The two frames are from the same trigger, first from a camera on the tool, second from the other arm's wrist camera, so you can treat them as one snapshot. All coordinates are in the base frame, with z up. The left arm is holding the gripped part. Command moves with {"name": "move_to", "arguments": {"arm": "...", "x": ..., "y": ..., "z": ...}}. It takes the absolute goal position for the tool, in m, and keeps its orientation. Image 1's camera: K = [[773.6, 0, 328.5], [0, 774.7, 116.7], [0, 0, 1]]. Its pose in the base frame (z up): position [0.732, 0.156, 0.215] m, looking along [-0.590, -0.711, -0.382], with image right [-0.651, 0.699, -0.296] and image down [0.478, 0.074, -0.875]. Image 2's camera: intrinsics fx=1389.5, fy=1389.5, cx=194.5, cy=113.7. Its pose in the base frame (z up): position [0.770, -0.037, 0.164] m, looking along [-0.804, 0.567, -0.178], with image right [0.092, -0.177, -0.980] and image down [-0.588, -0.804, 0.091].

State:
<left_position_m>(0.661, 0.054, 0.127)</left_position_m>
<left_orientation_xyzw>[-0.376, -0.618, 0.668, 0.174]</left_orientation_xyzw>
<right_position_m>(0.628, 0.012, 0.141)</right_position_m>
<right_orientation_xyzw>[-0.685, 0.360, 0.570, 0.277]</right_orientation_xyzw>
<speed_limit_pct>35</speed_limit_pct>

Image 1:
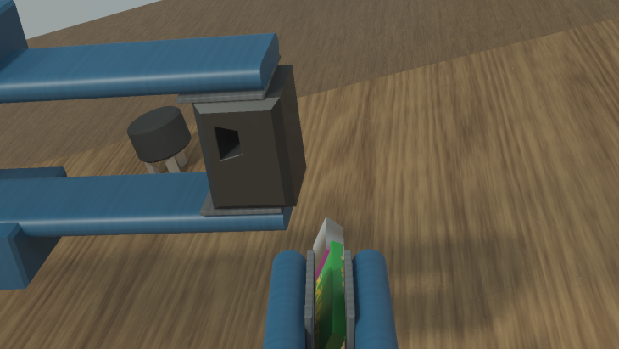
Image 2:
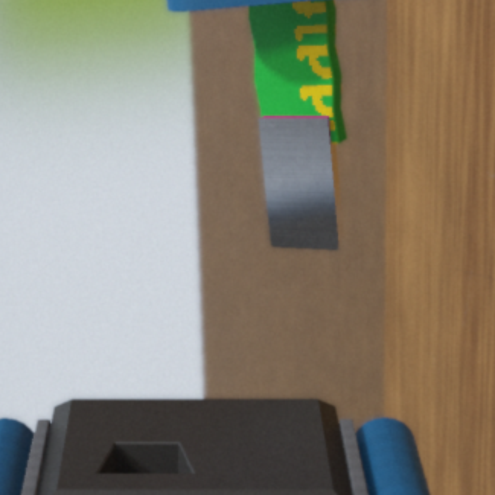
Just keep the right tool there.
{"name": "move_to", "arguments": {"arm": "right", "x": 0.628, "y": 0.012, "z": 0.141}}
